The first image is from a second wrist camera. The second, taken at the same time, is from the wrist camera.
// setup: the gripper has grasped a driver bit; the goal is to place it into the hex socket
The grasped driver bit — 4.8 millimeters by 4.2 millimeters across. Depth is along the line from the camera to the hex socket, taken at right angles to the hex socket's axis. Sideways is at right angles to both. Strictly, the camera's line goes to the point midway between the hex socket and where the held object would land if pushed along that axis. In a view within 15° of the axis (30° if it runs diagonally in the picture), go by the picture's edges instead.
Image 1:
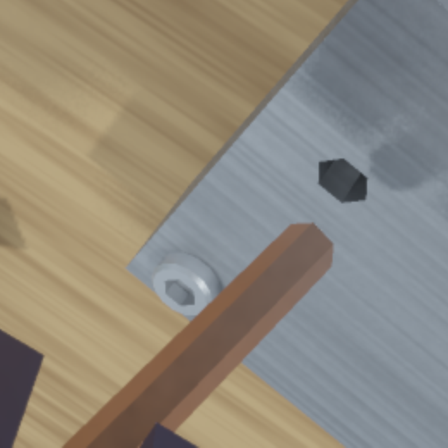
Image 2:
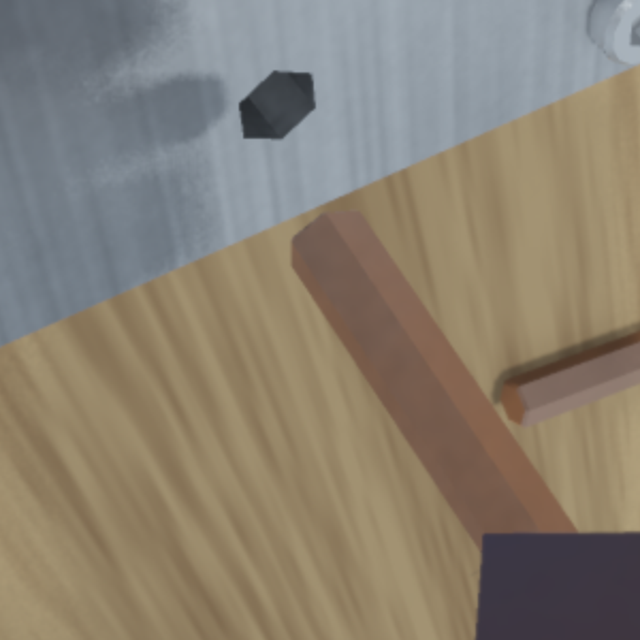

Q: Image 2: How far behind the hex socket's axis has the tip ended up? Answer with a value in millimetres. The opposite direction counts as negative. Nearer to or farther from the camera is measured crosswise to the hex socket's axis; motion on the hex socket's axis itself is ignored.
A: -1
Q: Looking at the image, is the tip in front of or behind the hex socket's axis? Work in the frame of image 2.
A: in front
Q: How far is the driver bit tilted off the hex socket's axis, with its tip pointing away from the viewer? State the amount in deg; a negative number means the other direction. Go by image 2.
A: -9
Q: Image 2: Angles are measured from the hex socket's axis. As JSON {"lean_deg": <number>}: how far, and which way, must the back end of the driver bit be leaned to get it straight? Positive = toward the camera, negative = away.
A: {"lean_deg": 9}
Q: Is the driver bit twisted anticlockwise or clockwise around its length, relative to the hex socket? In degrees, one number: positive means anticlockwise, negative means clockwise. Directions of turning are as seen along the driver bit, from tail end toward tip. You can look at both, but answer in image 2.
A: 0
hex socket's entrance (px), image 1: (342, 180)
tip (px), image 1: (313, 243)
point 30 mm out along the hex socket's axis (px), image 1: (175, 439)
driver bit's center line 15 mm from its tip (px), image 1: (204, 353)
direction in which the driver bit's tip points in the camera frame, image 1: [0.52, -0.39, 0.76]
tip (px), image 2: (322, 234)
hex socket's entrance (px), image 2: (277, 105)
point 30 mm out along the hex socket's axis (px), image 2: (573, 477)
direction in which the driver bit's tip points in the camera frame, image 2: [-0.55, -0.79, 0.27]
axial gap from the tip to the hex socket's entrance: 10 mm
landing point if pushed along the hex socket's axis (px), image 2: (233, 119)
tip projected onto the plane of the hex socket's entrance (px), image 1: (361, 168)
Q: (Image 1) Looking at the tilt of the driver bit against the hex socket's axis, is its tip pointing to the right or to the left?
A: right
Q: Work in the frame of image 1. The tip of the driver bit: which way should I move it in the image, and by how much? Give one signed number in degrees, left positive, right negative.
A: 9°
